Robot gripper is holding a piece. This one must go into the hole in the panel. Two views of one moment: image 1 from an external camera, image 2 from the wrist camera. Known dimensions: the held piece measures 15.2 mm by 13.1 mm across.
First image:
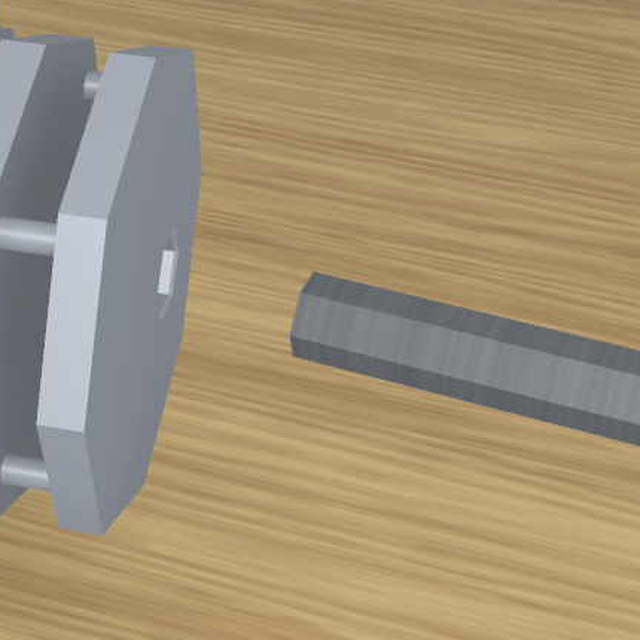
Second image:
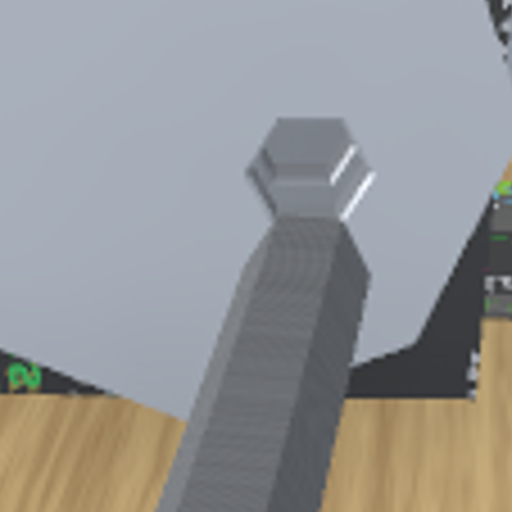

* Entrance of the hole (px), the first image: (167, 274)
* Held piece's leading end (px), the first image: (303, 314)
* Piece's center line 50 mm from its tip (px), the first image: (594, 386)
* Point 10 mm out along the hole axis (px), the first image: (223, 282)
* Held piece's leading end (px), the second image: (307, 269)
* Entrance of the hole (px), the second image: (309, 174)
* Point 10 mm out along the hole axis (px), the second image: (312, 201)
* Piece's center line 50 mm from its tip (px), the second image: (250, 465)
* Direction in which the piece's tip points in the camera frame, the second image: [0.16, -0.53, 0.83]
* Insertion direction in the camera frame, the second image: [0.02, -0.52, 0.85]
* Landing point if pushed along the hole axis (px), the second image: (300, 201)
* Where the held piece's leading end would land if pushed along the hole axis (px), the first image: (166, 293)
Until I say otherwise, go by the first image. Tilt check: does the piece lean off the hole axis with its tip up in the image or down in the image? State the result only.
Up
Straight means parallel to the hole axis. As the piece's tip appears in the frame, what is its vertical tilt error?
Tip tilted up
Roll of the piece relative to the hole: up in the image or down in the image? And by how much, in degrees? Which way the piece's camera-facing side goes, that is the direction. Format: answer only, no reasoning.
Up, 1°
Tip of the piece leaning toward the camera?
No
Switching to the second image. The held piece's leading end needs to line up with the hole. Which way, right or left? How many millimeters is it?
Right, 1.4 mm
